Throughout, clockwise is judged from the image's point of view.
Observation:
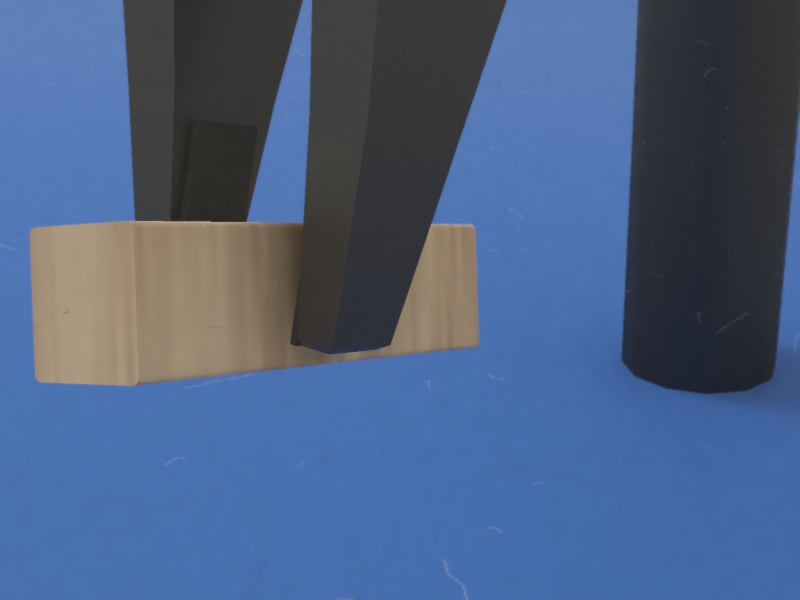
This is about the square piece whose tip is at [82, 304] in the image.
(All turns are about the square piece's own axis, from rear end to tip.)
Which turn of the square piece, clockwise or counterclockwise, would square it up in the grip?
clockwise
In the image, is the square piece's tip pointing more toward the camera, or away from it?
toward
